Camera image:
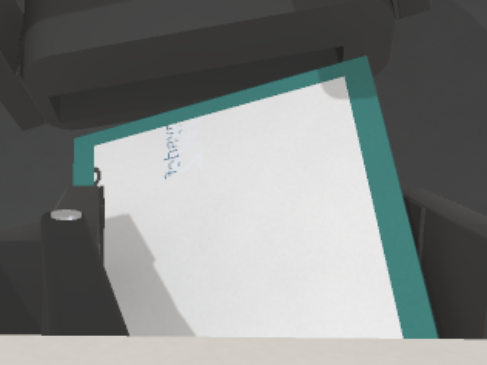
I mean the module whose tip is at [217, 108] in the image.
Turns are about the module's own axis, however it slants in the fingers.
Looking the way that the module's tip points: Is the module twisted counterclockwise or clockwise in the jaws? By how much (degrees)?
25.7 degrees counterclockwise
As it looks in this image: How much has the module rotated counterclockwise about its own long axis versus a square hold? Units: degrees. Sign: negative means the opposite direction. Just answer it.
+25.7
